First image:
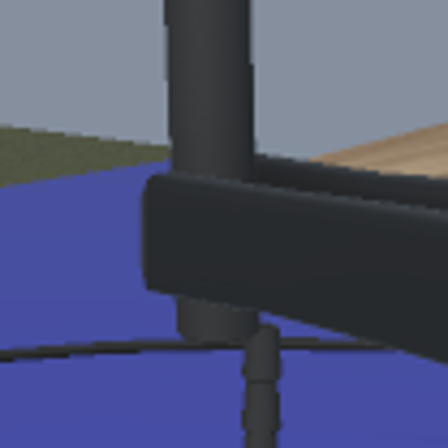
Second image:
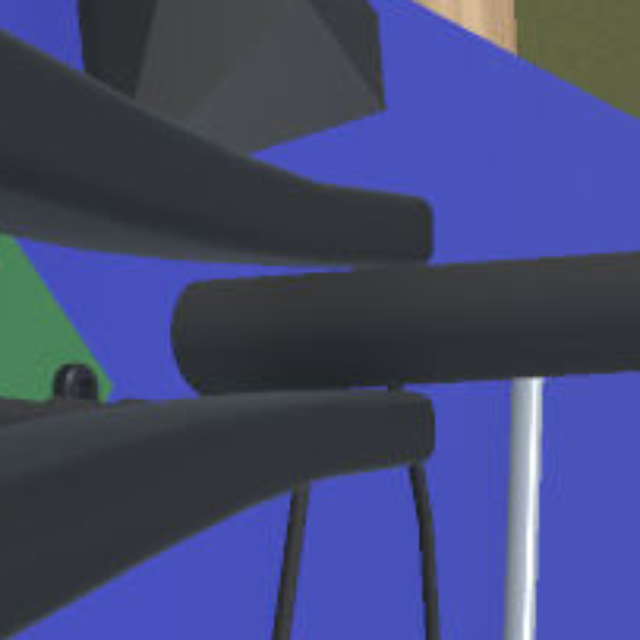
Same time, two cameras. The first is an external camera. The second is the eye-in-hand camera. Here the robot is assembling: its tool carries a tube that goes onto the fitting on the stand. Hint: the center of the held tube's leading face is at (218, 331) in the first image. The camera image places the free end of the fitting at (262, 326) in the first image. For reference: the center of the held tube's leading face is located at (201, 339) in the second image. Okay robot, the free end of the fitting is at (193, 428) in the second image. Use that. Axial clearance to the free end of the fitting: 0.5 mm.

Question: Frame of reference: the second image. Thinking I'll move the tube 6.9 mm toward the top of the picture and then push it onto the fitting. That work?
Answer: No. That move goes the wrong way. Swing the tube's tail end 4° toward the bottom of the picture, pivoting on its leading end. Shift the tube 6.9 mm toward the bottom of the picture. Then guide it straight on.
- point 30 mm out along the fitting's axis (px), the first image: (266, 56)
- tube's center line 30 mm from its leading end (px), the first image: (209, 60)
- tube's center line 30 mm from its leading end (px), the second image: (569, 315)
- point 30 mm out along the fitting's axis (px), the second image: (562, 435)
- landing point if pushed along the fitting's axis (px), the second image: (196, 338)
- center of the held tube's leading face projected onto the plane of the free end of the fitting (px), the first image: (218, 335)

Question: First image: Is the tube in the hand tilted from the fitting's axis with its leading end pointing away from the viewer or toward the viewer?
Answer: away

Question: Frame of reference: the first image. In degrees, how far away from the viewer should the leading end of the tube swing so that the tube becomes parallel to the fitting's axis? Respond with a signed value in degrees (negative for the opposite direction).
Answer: -3

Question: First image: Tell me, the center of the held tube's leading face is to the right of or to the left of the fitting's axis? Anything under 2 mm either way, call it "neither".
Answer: left

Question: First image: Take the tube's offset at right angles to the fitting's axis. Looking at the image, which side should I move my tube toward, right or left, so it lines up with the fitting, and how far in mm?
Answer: Right, 4.8 mm
